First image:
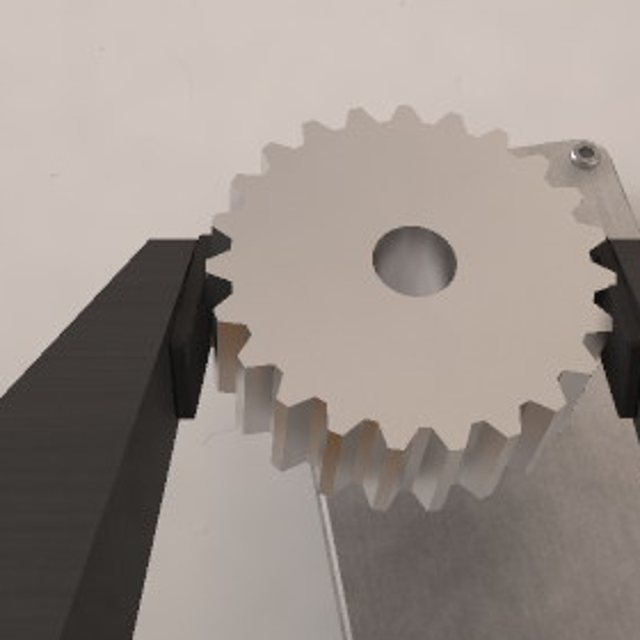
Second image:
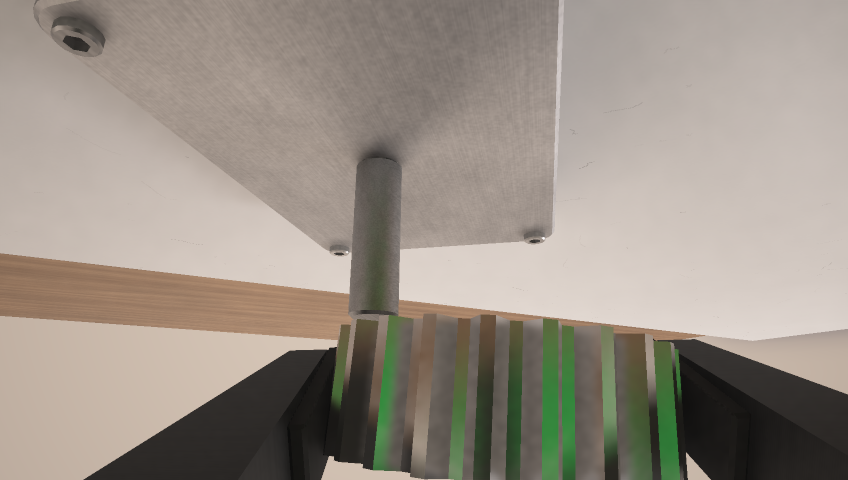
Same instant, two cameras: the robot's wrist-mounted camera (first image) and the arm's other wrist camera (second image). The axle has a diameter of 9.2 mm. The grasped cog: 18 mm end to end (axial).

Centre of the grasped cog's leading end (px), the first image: (397, 333)
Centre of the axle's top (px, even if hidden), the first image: (542, 306)
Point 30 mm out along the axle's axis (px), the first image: (577, 185)
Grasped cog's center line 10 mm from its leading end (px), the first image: (406, 295)
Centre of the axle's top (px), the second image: (373, 318)
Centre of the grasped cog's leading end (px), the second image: (499, 344)
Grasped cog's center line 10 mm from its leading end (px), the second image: (497, 408)
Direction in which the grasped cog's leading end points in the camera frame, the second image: [0.08, -0.95, 0.31]
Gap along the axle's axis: 5.8 mm
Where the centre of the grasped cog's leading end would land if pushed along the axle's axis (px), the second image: (498, 309)
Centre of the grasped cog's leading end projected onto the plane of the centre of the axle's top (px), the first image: (395, 353)

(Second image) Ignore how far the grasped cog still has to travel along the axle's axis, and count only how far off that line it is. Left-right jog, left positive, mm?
21.9 mm

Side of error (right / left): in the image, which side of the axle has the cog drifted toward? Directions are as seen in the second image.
Right

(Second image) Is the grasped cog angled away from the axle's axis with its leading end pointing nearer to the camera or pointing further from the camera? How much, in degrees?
1 degree nearer

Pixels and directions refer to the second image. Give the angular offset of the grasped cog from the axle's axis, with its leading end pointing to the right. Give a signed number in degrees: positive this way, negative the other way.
4

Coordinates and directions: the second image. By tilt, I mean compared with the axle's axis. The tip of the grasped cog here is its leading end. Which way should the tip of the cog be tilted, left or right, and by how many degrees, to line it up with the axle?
Left, 4 degrees

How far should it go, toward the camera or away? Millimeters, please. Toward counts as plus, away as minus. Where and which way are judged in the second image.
-8.3 mm

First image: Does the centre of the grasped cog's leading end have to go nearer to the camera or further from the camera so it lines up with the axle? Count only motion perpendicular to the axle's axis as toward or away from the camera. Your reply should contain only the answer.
Further

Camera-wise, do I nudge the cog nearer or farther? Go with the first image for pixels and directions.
farther
